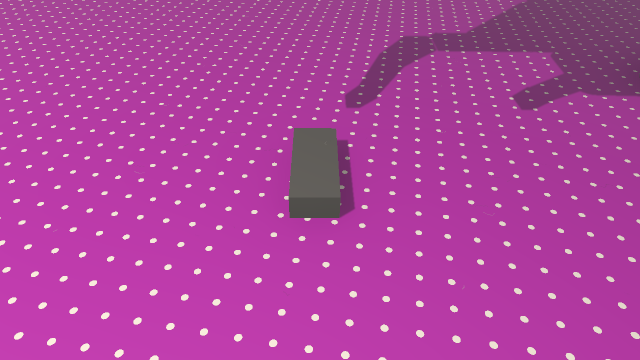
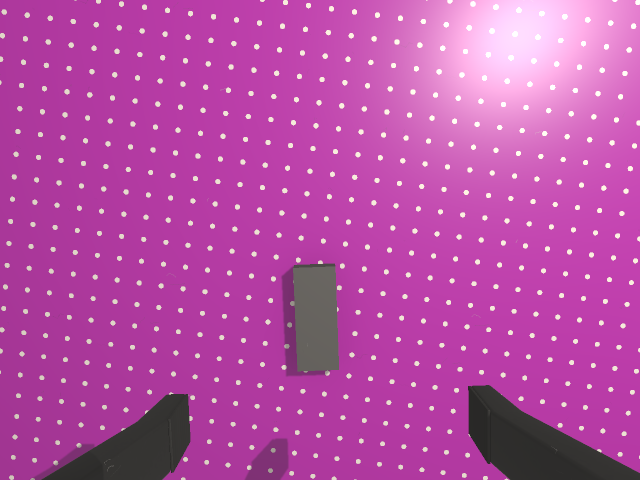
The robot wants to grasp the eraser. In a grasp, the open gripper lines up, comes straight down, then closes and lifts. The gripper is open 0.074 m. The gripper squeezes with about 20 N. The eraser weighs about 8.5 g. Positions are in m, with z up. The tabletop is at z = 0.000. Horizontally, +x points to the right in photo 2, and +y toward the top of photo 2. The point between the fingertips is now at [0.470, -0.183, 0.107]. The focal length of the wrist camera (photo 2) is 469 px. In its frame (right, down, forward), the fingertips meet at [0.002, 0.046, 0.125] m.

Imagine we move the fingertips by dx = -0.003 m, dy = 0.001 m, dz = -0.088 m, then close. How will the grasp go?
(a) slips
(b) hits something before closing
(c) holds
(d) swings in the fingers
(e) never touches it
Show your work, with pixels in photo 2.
Open fingertips: [238, 326] and [401, 321]
Their height above the table: 0.019 m
Way in: clear.
Between the pads: nothing. They close 0.008 m short of it.
Answer: e

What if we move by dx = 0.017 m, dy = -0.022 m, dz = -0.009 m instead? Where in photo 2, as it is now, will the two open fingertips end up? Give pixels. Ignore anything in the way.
[260, 476] and [517, 469]

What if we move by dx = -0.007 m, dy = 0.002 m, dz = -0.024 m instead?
[188, 376] and [422, 369]

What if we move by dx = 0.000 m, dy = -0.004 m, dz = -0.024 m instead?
[210, 396] and [444, 390]
